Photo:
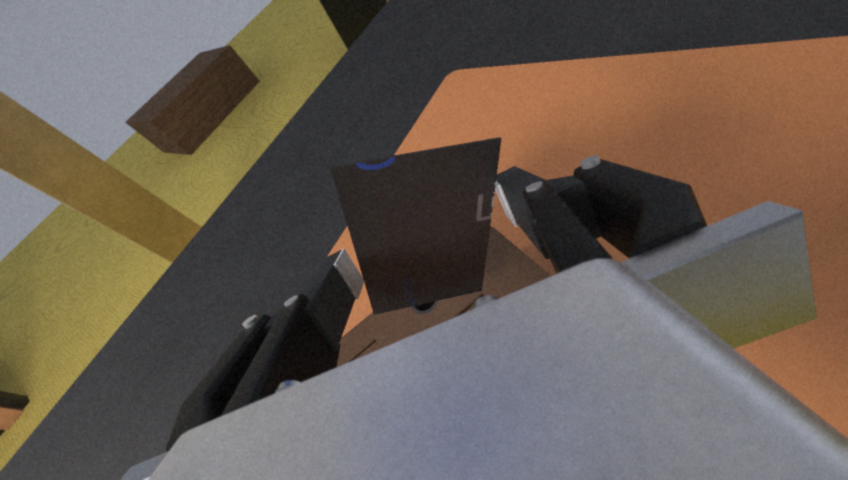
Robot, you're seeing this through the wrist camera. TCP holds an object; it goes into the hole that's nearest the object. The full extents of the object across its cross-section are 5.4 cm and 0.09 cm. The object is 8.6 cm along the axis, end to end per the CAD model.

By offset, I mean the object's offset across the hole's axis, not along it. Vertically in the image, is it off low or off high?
High
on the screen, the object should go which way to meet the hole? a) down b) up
a
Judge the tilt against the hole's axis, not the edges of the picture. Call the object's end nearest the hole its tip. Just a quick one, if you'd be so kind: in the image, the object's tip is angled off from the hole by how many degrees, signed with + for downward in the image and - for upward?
+6°
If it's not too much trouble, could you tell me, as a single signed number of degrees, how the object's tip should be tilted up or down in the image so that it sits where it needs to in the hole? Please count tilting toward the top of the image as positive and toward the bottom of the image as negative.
+6°
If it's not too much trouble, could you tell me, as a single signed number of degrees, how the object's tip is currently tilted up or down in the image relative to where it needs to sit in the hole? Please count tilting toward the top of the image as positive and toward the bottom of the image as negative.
-6°
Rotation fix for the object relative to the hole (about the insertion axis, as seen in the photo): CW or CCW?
CCW
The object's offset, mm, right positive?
1.3 mm
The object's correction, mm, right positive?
-1.3 mm
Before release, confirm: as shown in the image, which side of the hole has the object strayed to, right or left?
Right
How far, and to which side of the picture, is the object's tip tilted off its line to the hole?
20° to the left
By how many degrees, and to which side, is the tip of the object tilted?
20° to the left
